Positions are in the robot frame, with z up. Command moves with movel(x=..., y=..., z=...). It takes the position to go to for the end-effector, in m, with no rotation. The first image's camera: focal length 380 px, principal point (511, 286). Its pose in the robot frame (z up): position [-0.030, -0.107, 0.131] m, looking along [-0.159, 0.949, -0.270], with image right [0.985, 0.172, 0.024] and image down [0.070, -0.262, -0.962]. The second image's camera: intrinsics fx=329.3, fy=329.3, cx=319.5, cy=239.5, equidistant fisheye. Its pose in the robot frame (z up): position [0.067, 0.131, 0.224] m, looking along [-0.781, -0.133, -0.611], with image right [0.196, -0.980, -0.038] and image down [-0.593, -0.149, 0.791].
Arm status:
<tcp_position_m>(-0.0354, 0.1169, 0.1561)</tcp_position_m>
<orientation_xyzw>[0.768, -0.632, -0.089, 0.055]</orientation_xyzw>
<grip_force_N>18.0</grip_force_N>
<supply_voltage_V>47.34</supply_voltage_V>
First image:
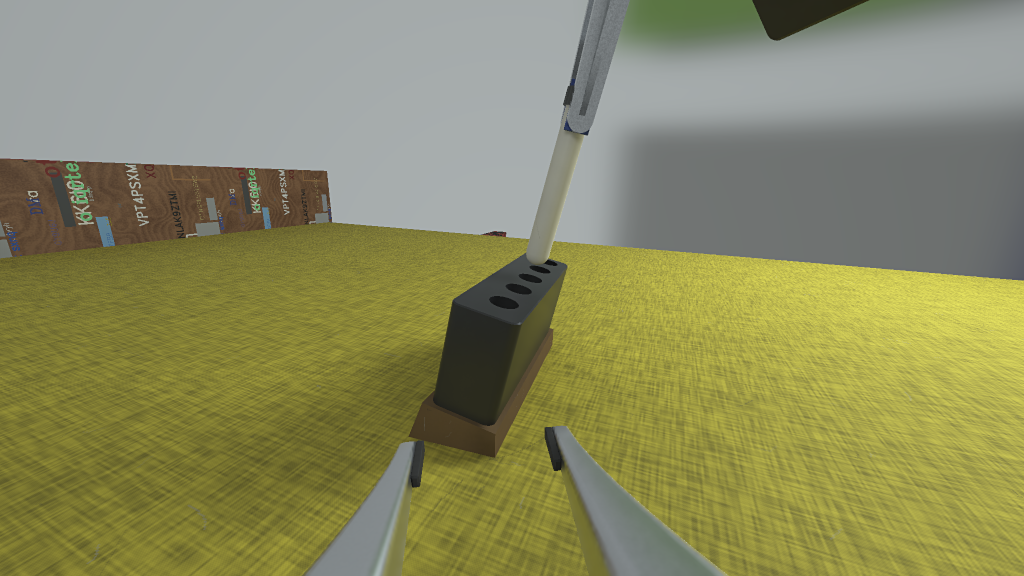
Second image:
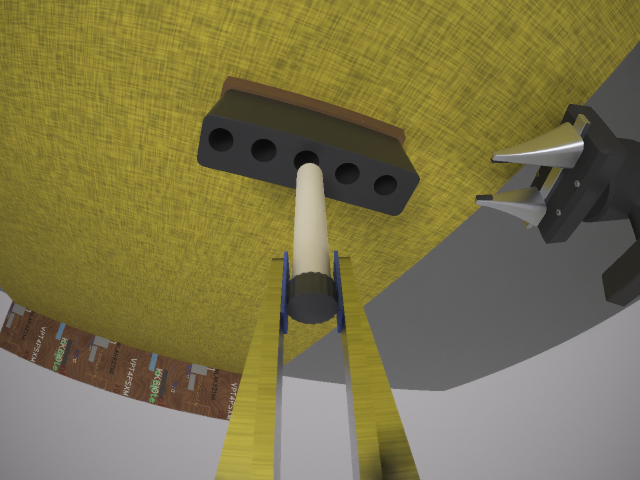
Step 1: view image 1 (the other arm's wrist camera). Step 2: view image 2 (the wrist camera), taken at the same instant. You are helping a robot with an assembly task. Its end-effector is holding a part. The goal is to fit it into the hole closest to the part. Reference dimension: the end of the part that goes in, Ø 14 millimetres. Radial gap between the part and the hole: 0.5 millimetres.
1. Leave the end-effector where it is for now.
movel(x=-0.0354, y=0.1169, z=0.1561)
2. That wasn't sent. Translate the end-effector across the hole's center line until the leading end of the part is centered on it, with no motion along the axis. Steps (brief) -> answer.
Now at (-0.0354, 0.1169, 0.1561)
Move by (-0.0003, 0.0018, 0.0001)
x: -0.0354 - 0.0003 = -0.0357
y: 0.1169 + 0.0018 = 0.1187
z: 0.1561 + 0.0001 = 0.1562
Answer: movel(x=-0.0357, y=0.1187, z=0.1562)
